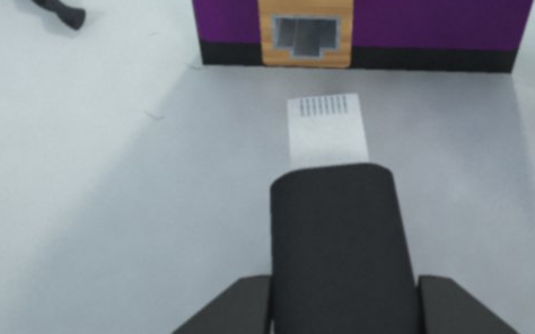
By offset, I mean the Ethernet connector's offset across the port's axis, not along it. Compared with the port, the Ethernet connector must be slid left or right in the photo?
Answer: Left
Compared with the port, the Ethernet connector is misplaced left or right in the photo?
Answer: Right
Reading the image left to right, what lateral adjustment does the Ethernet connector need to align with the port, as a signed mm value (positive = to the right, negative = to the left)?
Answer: -4.1 mm
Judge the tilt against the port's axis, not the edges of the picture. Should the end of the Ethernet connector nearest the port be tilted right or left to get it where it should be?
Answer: right
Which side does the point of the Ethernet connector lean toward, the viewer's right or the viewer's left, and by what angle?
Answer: The viewer's left, 8°
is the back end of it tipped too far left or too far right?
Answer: right
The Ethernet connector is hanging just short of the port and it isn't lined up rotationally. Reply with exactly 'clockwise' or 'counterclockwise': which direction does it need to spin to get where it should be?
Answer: clockwise
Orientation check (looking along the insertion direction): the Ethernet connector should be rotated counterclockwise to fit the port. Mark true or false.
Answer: False
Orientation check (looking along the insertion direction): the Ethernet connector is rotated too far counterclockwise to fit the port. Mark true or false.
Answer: True
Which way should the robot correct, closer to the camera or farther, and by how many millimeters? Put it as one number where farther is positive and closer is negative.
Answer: -0.8 mm
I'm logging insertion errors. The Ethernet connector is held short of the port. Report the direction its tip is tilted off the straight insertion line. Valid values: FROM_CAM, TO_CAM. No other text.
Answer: TO_CAM
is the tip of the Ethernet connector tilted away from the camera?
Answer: no
